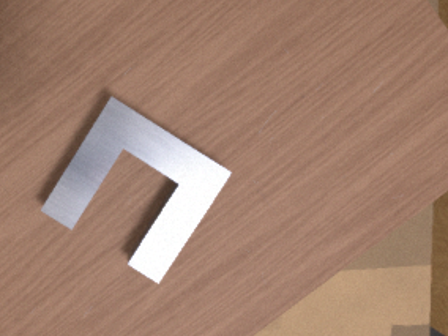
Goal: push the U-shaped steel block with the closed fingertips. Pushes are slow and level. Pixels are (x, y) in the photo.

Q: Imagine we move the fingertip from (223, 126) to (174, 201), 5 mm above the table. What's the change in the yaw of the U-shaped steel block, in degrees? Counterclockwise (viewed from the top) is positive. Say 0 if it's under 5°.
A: -29
